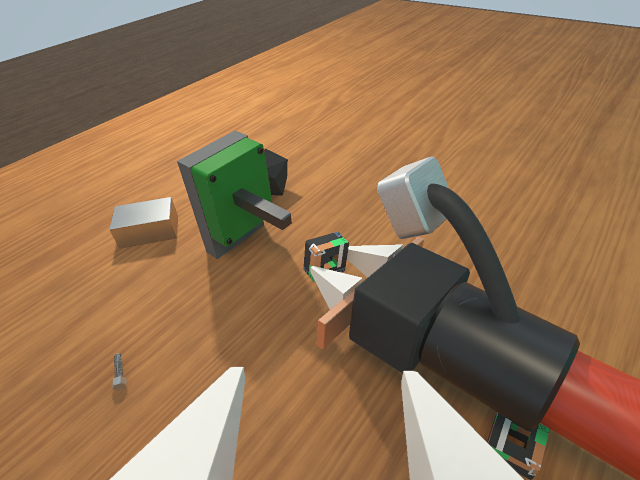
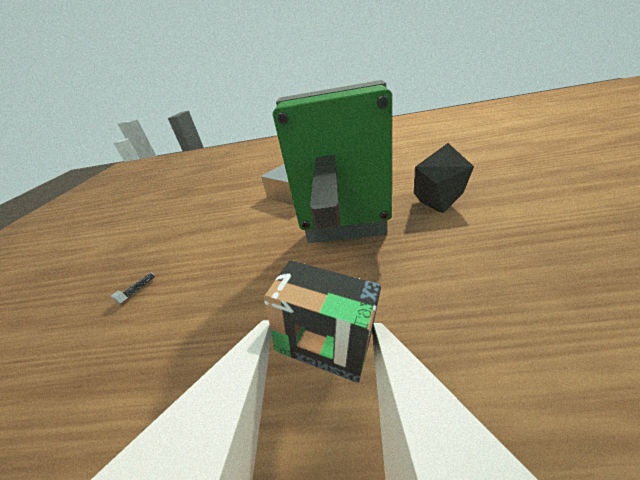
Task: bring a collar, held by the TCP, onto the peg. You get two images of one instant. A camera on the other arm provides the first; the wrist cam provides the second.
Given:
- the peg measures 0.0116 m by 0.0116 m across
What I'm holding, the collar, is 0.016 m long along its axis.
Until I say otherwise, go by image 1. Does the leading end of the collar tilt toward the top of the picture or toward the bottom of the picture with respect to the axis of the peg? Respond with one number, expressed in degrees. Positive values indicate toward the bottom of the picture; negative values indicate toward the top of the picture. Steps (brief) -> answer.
Leading end at (320, 250)
10 mm back along its center line: (327, 257)
If it were straight, that would be at (330, 255)
The difference has a component of 3.3 px toward the bottom of the picture
At about 1.26 px/mm, that's 3.3 / 1.26 = 2.6 mm
Its back end leans asin(2.6 / 10) = 15° that way, so its leading end points toward the top of the picture
So: -15

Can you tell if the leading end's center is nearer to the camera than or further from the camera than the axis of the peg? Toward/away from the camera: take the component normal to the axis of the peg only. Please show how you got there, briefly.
Image 1: leading end at (320, 250), peg at (287, 221)
Image 2: leading end at (331, 302), peg at (325, 217)
Let g be the gap along the axis, d the offset away from image 1's camera, and s the offset downward in image 1
s ≈ 8.1 mm
In image 1 it looks 34.4 mm out along the axis: 0.82 g + 0.58 d - 0.01 s = 34.4
In image 2 it looks 2.1 mm across the axis (right is positive): 0.73 d - 0.68 s = 2.1
Solving: g = 34.7 mm, d = 10.4 mm
So: further

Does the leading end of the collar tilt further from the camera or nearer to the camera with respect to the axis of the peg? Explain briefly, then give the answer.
Leading end at (320, 250)
10 mm back along its center line: (327, 257)
If it were straight, that would be at (330, 255)
The difference has a component of 1.3 px nearer to the camera
At about 0.59 px/mm, that's 1.3 / 0.59 = 2.2 mm
Its back end leans asin(2.2 / 10) = 13° that way, so its leading end points further from the camera
So: further

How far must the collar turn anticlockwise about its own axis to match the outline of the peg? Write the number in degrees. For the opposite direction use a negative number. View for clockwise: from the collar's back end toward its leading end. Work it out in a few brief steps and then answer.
Across its leading end, its midline runs from (304, 255) to (336, 245)
Matched to the peg, that would run from (304, 258) to (336, 243)
So it's rolled about 9° clockwise
So: 9
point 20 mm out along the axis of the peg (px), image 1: (305, 231)
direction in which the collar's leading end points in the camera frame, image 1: [-0.50, -0.55, 0.67]
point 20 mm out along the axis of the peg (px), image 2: (325, 246)
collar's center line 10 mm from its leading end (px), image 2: (321, 325)
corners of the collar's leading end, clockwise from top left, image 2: (288, 258), (382, 284), (369, 341), (294, 315)
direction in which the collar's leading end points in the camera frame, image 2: [0.36, -0.58, 0.73]
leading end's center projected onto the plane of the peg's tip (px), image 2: (330, 242)
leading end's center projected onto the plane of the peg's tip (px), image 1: (289, 233)
